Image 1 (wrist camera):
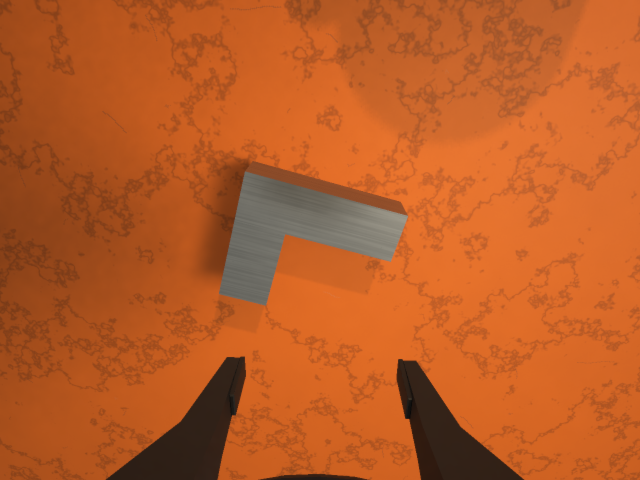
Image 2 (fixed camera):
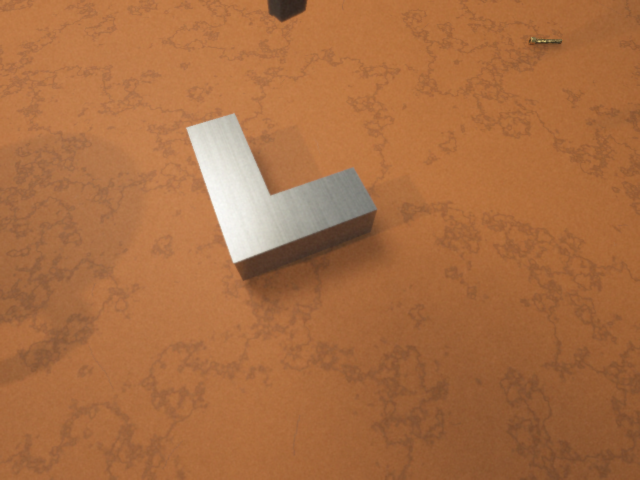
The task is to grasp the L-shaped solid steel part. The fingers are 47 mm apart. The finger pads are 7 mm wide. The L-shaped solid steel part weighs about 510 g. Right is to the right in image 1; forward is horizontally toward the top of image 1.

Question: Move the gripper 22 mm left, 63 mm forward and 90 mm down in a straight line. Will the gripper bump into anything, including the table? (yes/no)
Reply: no
